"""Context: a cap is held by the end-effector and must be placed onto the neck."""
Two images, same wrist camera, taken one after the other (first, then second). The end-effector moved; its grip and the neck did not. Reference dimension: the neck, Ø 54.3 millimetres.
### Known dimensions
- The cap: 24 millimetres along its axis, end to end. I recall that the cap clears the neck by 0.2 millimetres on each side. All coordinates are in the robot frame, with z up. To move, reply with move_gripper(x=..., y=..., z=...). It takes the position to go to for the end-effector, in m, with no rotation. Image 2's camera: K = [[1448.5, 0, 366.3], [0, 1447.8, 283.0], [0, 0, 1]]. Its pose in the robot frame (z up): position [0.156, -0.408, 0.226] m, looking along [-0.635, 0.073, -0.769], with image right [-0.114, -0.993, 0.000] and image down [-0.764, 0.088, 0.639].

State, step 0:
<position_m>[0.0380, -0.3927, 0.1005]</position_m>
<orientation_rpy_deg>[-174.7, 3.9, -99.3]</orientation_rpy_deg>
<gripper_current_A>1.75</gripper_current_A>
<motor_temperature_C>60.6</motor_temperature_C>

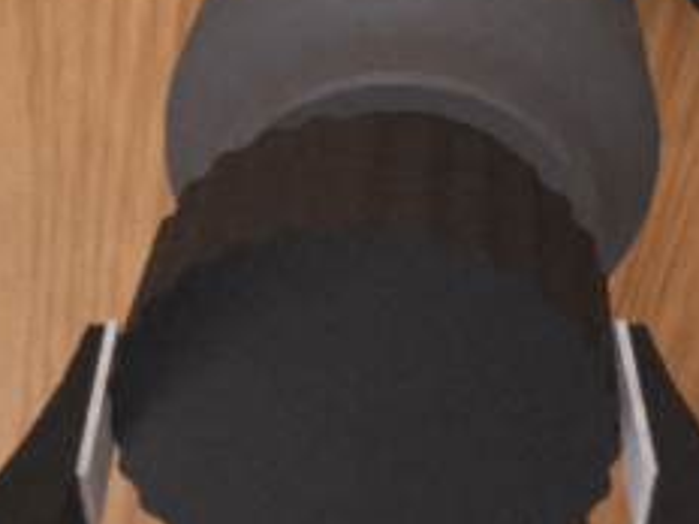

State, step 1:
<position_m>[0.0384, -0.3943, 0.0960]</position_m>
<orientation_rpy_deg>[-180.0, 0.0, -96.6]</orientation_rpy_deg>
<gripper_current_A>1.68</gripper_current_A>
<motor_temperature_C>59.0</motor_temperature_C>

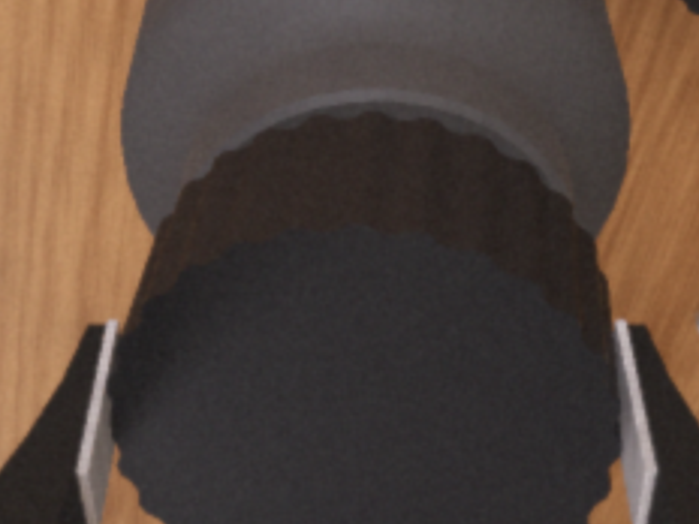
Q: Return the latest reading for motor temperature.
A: 59.0 C
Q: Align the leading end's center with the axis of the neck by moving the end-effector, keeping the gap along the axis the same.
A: move_gripper(x=0.0383, y=-0.3944, z=0.0960)
